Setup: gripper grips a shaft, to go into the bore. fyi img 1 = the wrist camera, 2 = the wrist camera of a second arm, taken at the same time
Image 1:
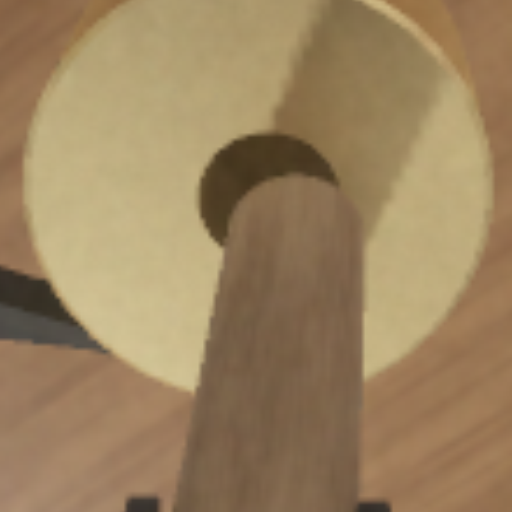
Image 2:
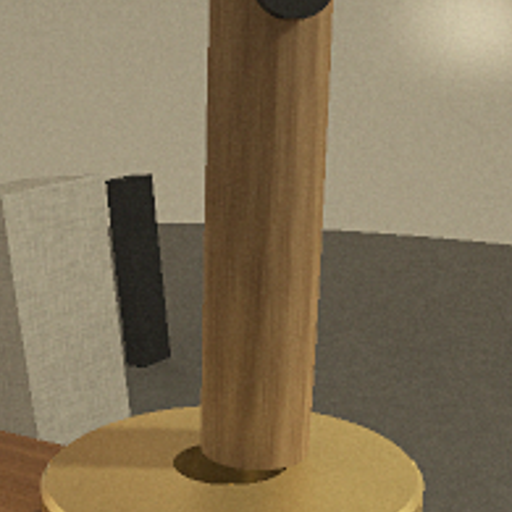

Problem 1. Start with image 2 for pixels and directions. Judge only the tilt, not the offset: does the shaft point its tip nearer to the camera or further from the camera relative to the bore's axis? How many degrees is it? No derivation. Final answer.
Further, 1.1°
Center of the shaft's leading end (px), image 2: [254, 447]
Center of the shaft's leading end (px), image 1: [296, 239]
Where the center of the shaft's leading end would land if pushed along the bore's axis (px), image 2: [254, 450]

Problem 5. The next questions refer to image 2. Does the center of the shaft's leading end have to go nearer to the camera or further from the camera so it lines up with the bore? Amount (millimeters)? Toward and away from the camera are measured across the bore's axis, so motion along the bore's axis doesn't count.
Nearer, 5.1 mm
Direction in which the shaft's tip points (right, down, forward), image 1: [0.08, -0.55, 0.83]
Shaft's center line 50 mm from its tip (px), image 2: [266, 148]
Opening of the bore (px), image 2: [230, 461]
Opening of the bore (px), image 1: [269, 199]
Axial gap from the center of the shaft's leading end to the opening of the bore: 0.5 mm
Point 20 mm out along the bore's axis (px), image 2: [230, 344]
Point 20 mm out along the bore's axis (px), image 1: [263, 260]

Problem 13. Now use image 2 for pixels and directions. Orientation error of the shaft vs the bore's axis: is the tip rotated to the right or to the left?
Left

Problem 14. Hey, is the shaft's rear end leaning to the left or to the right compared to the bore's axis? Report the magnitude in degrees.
Right, 1.5°
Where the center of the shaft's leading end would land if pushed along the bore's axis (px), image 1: [296, 237]
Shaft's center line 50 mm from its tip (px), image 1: [275, 429]
